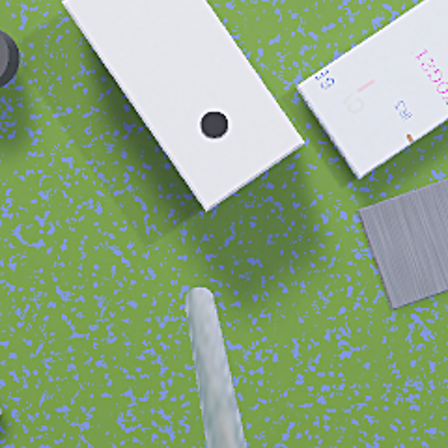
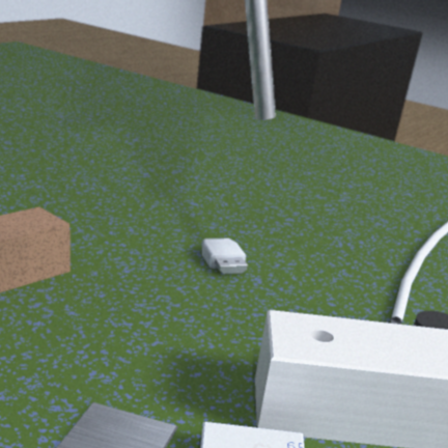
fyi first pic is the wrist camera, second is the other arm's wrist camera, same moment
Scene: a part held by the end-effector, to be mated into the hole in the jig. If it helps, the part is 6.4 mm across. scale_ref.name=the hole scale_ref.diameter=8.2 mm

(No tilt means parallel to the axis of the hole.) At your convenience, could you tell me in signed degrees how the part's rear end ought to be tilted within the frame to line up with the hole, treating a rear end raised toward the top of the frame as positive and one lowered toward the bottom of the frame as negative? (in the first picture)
+13°

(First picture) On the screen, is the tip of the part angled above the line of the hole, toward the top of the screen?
Yes

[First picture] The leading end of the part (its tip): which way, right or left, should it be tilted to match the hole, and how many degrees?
Right, 5°

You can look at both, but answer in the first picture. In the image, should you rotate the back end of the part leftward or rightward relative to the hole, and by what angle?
Leftward, 5°

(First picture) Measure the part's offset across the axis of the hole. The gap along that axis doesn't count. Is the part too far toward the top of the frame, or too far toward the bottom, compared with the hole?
Too far toward the bottom

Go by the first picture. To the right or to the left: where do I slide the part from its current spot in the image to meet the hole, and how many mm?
To the right, 3.1 mm
